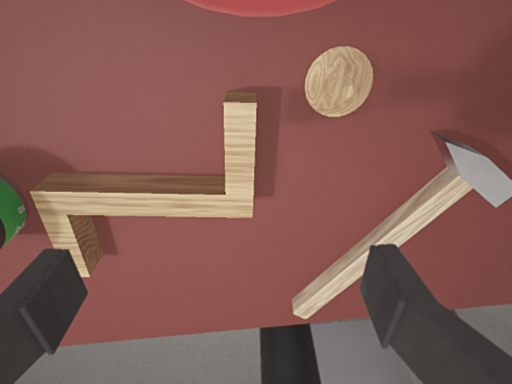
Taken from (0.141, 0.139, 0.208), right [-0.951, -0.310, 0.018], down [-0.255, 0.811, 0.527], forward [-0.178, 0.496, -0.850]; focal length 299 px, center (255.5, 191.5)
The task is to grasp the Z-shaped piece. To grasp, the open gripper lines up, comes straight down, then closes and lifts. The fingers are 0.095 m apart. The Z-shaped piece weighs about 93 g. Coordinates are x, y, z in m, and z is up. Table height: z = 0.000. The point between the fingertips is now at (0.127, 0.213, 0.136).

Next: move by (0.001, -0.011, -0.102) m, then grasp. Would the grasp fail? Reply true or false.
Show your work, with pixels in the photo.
Open fingertips: (159, 131) and (316, 129)
Their height above the table: 0.034 m
Way in: clear.
Between the pads: nothing. They close 0.007 m short of it.
Answer: true

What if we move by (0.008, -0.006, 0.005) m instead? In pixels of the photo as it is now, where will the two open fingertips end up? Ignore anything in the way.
(45, 265) and (357, 260)

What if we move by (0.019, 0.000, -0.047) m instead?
(86, 185) and (294, 183)

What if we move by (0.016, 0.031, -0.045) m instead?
(87, 239) and (277, 236)

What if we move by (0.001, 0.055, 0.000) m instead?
(74, 359) and (298, 354)

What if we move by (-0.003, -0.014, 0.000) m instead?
(91, 242) and (394, 238)

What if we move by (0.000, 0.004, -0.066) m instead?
(140, 182) and (320, 180)
